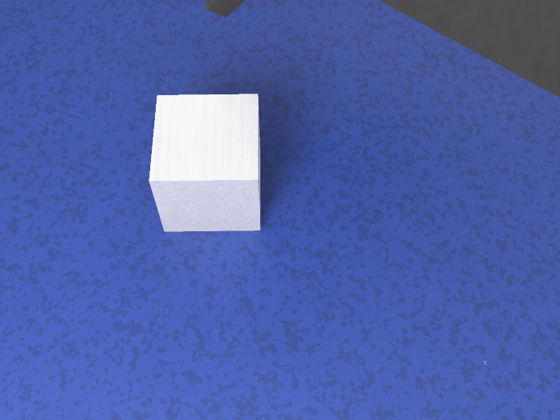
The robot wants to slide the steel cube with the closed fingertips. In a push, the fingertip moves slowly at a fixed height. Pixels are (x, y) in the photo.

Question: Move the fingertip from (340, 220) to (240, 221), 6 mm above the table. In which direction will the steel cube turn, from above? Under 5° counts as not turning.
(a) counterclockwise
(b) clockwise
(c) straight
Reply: b

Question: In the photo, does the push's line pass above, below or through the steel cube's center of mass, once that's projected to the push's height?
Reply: Below it

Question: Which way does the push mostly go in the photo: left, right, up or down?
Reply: left
